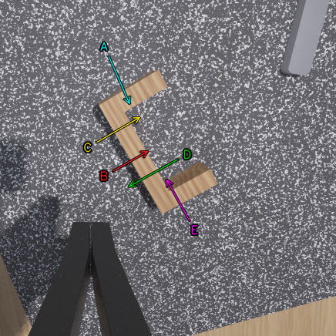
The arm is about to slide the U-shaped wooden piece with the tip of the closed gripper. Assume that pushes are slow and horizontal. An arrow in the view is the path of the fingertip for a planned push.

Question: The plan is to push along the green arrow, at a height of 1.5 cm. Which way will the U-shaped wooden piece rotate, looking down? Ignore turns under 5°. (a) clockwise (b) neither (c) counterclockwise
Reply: a
